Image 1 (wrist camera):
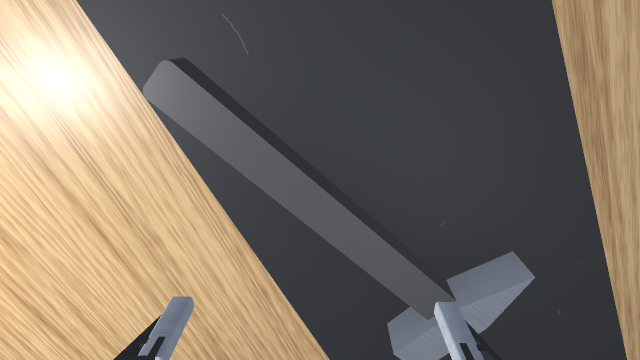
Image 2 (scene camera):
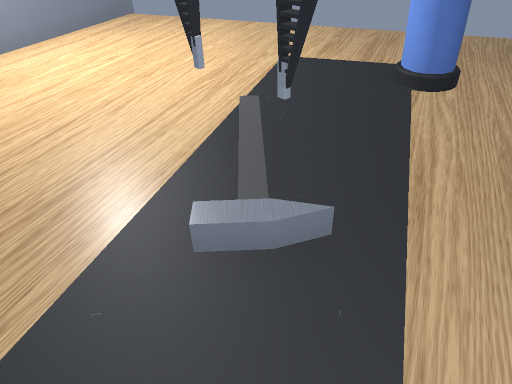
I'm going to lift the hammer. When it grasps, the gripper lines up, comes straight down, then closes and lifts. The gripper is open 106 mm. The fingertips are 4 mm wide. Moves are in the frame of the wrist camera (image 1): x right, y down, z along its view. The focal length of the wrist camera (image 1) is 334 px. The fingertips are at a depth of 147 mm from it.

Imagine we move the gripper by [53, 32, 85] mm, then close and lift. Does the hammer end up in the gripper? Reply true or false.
false

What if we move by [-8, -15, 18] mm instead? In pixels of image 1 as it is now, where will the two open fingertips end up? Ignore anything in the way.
[191, 258] and [405, 262]

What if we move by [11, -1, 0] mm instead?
[218, 300] and [458, 305]

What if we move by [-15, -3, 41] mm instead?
[194, 271] and [382, 274]

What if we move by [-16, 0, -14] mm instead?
[141, 314] and [406, 320]

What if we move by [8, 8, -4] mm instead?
[209, 323] and [456, 328]

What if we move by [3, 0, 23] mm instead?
[216, 285] and [423, 289]

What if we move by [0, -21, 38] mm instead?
[219, 239] and [410, 242]

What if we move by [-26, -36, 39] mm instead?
[172, 212] and [363, 215]
